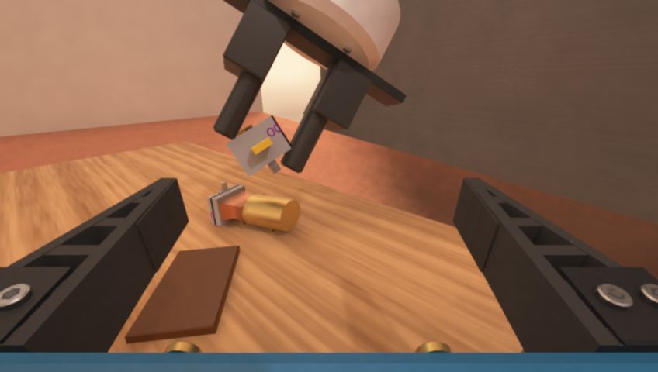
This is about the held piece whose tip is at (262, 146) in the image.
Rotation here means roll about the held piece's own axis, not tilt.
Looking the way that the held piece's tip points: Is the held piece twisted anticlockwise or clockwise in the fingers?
anticlockwise
